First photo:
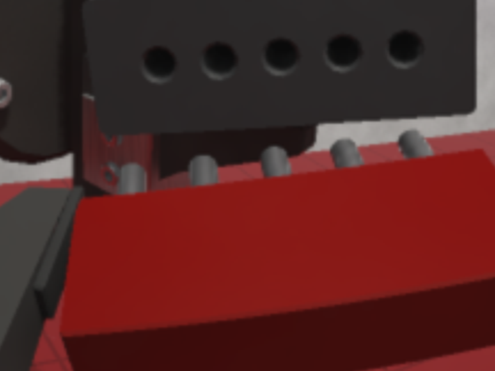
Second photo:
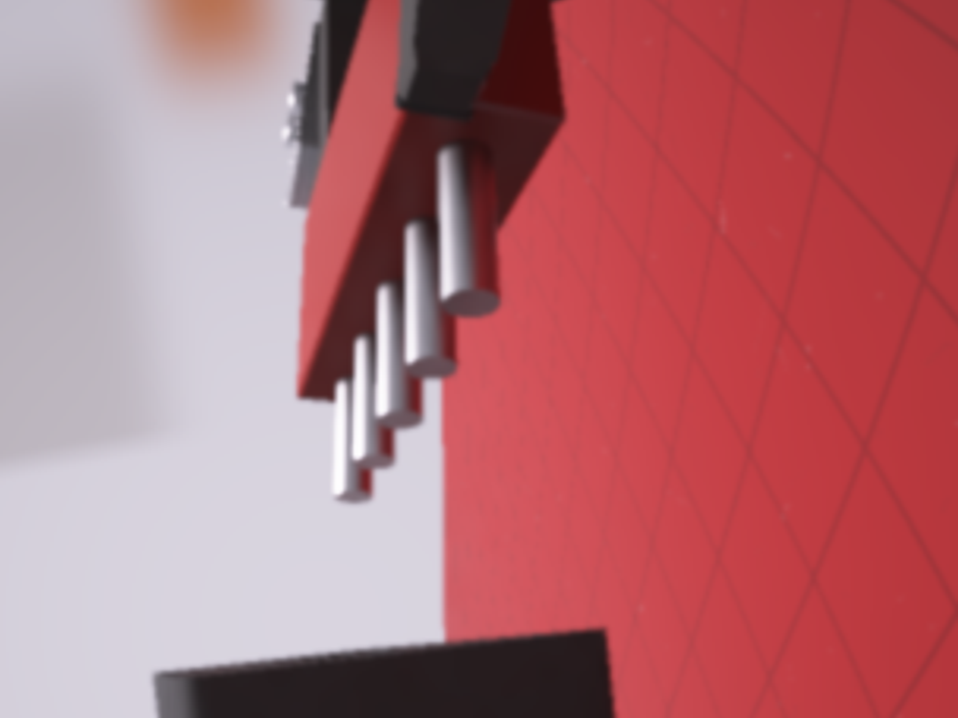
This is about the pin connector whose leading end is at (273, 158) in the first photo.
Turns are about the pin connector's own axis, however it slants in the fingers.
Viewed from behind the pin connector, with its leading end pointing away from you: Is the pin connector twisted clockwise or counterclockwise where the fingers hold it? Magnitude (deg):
3 deg counterclockwise
